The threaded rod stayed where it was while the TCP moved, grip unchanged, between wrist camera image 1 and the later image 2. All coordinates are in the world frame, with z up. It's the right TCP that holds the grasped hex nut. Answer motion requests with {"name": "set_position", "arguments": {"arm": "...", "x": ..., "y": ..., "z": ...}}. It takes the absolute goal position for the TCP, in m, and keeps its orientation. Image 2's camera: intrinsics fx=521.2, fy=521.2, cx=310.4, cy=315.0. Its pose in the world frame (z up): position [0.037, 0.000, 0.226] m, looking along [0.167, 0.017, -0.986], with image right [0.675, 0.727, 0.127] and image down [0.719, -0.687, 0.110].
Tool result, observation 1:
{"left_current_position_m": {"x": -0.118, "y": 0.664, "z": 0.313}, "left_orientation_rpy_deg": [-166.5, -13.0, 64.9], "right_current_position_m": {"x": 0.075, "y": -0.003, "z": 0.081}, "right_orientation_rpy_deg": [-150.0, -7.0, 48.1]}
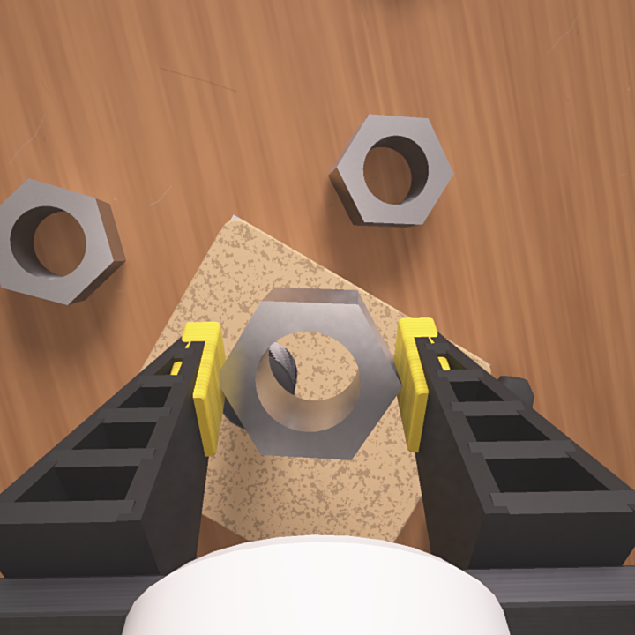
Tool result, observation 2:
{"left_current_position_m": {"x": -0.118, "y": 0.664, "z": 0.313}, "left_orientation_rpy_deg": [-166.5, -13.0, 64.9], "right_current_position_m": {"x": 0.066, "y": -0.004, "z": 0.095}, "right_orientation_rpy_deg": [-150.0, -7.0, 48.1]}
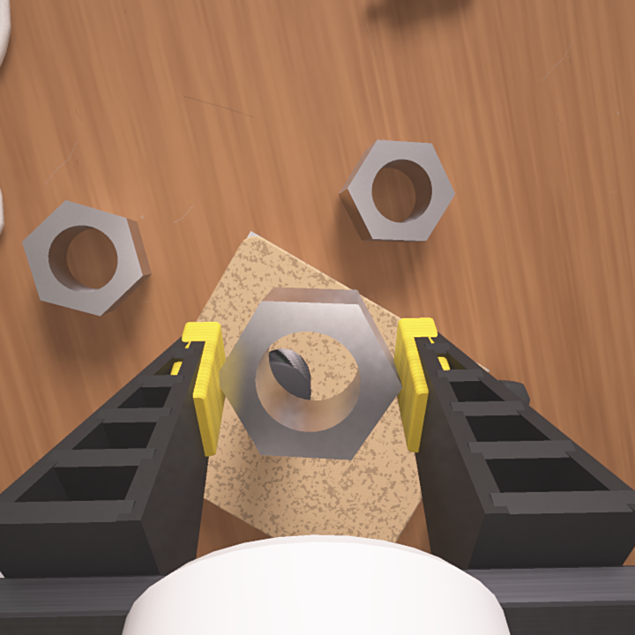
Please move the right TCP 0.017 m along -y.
{"name": "set_position", "arguments": {"arm": "right", "x": 0.066, "y": -0.021, "z": 0.095}}
